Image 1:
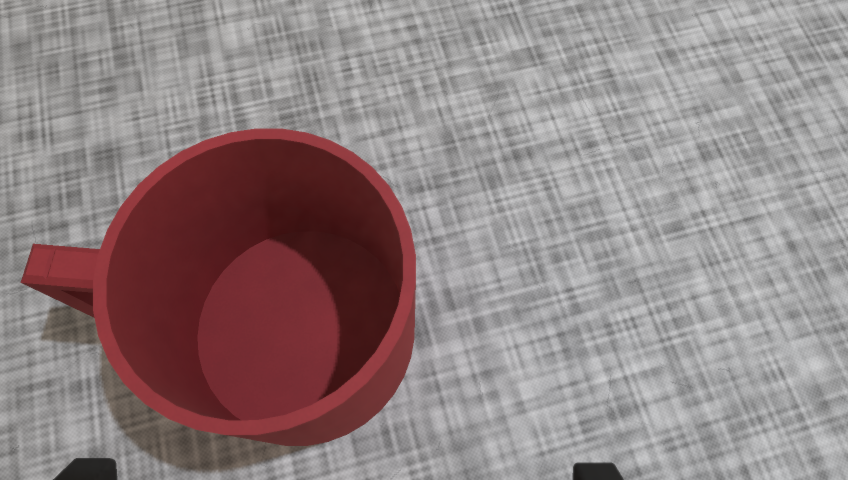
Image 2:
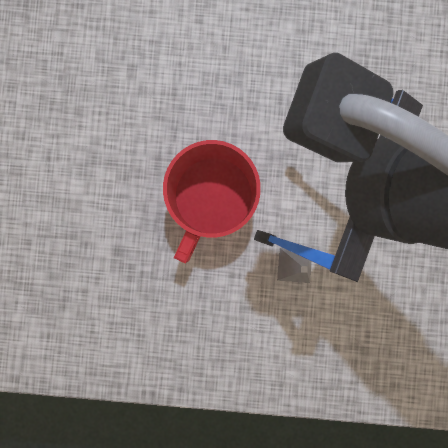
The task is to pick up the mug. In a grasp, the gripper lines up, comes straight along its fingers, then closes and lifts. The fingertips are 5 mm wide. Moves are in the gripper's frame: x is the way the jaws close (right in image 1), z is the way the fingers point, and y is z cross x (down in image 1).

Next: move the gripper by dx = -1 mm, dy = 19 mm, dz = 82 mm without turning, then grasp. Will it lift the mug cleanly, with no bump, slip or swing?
No.
